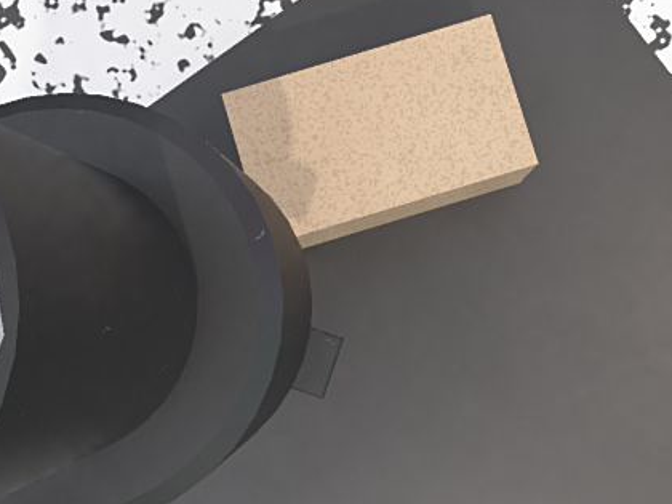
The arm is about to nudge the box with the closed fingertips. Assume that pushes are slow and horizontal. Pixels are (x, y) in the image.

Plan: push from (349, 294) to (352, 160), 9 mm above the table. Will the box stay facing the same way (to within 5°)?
No
